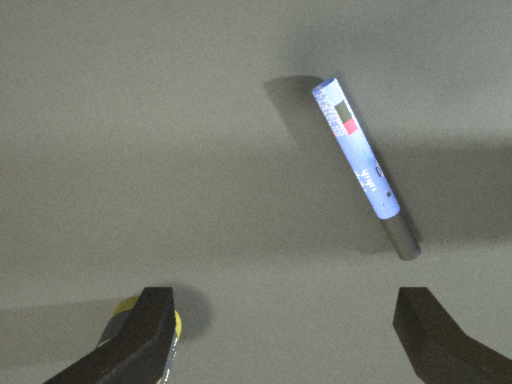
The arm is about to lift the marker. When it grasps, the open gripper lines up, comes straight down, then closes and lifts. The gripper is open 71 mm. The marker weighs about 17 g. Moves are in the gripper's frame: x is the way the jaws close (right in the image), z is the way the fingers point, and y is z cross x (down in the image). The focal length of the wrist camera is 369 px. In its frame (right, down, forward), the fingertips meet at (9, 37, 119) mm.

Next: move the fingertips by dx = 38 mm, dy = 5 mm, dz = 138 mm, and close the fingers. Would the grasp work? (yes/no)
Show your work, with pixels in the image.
Open fingertips: (272, 172) and (378, 172)
Their height above the table: 7 mm
Way in: a finger hits the marker at (381, 188).
Answer: no

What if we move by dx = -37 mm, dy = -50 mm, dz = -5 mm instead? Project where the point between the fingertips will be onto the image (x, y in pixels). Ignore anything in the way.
(148, 164)

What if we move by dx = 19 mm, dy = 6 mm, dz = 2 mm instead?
(340, 317)

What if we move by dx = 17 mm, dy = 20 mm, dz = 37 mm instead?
(315, 285)

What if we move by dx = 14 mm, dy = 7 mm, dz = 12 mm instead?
(320, 299)
